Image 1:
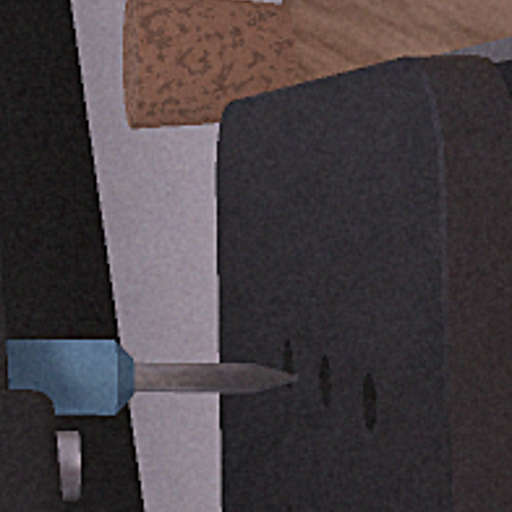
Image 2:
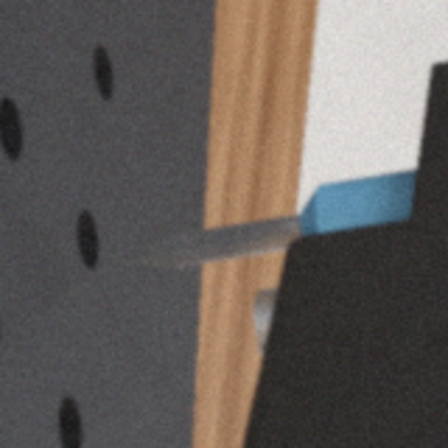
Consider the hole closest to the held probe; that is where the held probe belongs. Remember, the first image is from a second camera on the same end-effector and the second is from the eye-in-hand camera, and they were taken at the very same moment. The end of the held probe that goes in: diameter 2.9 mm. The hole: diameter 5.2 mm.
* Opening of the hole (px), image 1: (325, 381)
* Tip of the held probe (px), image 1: (297, 378)
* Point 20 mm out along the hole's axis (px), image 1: (122, 384)
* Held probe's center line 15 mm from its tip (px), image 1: (143, 377)
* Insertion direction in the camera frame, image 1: [1.00, -0.01, 0.03]
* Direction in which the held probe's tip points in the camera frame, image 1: [1.00, 0.01, 0.00]
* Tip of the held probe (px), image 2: (123, 259)
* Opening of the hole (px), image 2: (88, 239)
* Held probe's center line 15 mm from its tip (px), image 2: (294, 231)
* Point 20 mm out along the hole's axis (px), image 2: (312, 205)
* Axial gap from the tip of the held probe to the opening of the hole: 3.2 mm
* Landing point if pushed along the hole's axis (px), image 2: (88, 264)
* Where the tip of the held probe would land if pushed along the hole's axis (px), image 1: (330, 377)
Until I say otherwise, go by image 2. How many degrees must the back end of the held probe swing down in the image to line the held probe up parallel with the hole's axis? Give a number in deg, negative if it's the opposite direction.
1
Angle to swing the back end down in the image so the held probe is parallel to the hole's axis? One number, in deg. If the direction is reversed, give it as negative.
1
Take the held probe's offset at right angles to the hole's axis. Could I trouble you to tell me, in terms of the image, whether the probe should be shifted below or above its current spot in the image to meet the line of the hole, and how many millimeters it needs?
Above, 2.1 mm
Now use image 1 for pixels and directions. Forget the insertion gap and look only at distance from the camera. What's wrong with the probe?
Too close to the camera.
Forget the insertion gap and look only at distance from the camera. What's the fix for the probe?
Move it away from the camera.
